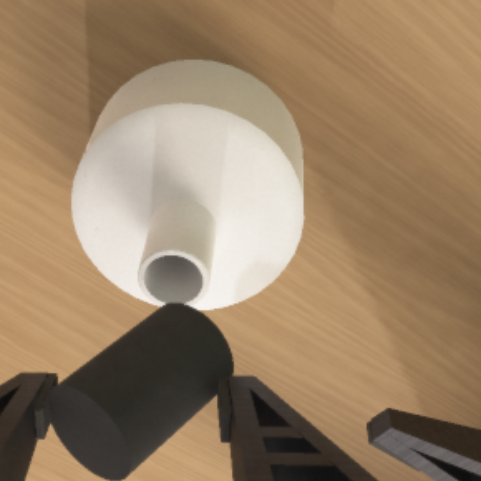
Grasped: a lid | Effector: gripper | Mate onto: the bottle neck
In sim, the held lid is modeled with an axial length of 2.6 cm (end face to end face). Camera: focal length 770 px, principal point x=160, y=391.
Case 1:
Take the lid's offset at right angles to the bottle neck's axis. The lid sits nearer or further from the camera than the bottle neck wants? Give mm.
Further, 2.3 mm.

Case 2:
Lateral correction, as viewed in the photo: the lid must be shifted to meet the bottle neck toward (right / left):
Left

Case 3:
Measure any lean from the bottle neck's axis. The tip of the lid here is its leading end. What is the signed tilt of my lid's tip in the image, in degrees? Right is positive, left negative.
31.8°

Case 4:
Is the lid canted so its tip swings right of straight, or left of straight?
Right

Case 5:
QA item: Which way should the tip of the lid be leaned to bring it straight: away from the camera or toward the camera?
The tip should be leaned 4.5° away from the camera.
